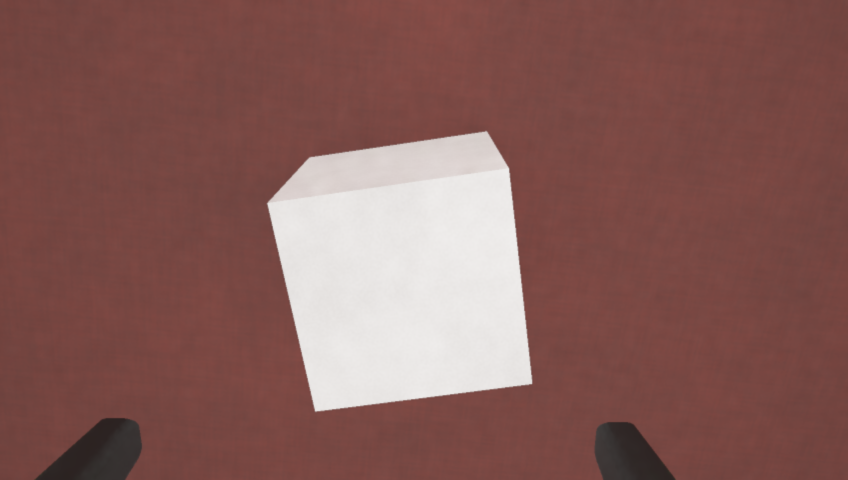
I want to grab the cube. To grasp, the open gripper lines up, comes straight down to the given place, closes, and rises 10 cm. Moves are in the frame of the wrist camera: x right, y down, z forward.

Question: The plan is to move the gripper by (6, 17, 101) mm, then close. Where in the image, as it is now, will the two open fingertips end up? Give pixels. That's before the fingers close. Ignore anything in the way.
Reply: (291, 395) and (533, 396)

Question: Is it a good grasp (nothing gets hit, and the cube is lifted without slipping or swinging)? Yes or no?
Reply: No
